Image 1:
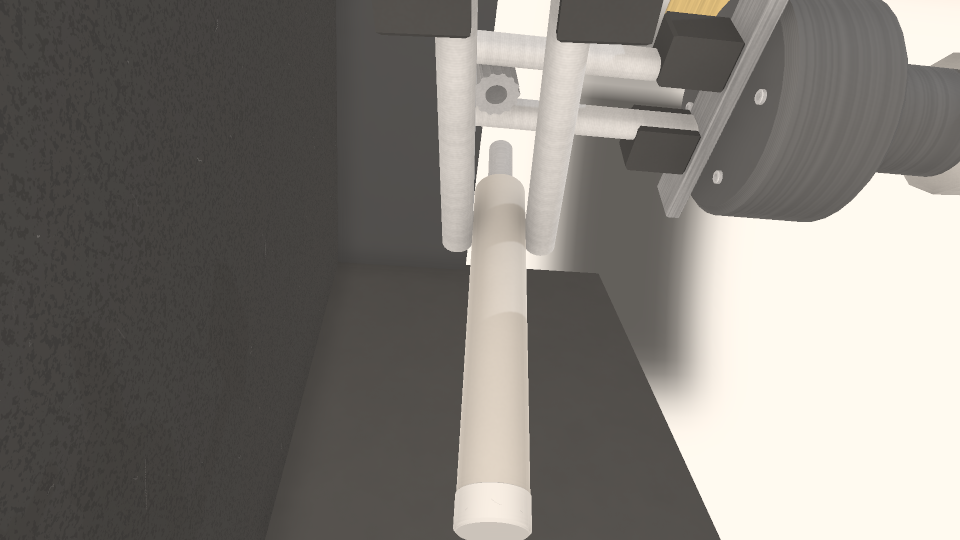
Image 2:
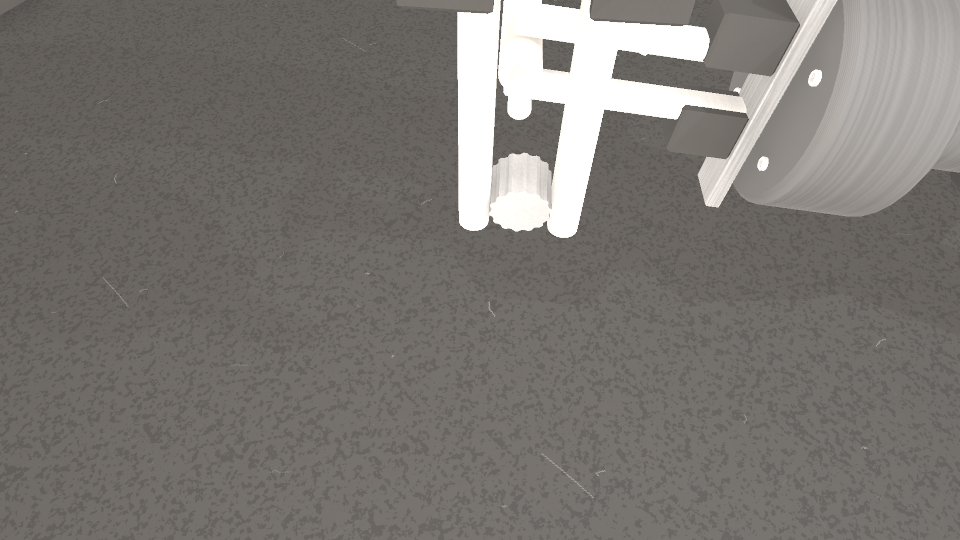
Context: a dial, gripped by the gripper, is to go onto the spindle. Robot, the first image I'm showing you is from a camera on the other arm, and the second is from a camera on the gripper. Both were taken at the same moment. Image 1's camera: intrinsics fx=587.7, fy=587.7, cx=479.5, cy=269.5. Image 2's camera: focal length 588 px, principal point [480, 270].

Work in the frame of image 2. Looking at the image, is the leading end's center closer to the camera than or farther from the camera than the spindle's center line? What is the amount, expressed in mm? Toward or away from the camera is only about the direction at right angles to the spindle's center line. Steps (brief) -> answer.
Image 2: leading end at [521, 174], spindle at [519, 109]
Image 1: leading end at [496, 94], spindle at [500, 149]
Let g be the gap along the axis, d the offset away from image 2's camera, and s the offset to the right in image 2
s ≈ 1.1 mm
In image 2 it looks 17.7 mm out along the axis: 0.56 g + 0.83 d = 17.7
In image 1 it looks -2.0 mm across the axis (right is positive): -0.99 d + 0.17 s = -2.0
Solving: g = 28.3 mm, d = 2.2 mm
Answer: Farther, 2.2 mm

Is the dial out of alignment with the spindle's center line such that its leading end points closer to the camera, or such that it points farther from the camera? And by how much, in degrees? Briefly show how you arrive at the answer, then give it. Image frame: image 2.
If it were straight, the dial would be seen about 40° from end-on
It's seen about 47° from end-on
Its back end leans 47 - 40 = 7° farther from the camera, so its leading end points closer to the camera
Answer: Closer, 7 deg

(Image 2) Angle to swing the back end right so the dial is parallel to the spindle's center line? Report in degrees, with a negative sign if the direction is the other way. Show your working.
Leading end at [521, 174]
10 mm back along its center line: [520, 201]
If it were straight, that would be at [520, 198]
The difference has a component of 0.0 px right
At about 3.67 px/mm, that's 0.0 / 3.67 = 0.0 mm
Its back end leans asin(0.0 / 10) = 0° that way
Answer: 0
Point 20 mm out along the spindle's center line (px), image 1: [501, 112]
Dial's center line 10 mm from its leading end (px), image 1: [493, 78]
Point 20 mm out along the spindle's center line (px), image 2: [518, 149]
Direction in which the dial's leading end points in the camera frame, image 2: [0.06, -0.83, 0.55]
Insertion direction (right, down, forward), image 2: [0.06, -0.76, 0.65]
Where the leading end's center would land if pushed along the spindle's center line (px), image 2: [522, 115]
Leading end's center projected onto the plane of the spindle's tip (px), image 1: [494, 145]
